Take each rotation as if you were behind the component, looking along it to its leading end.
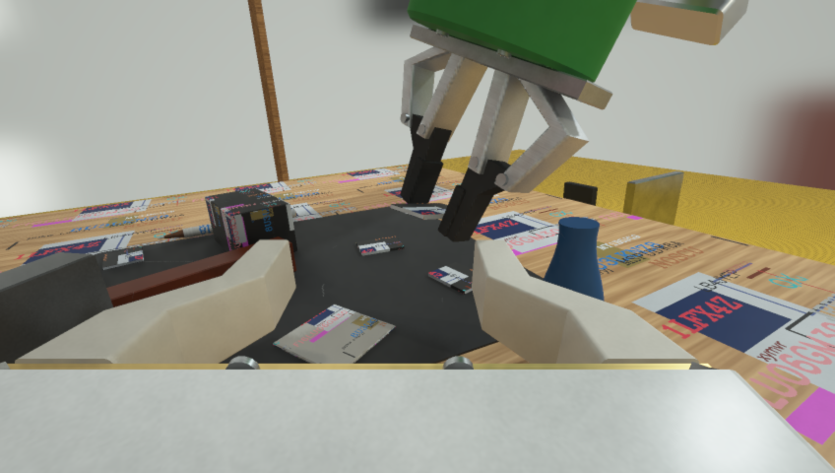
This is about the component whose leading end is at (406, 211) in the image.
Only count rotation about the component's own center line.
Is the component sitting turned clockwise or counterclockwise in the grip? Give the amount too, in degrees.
18.2° clockwise
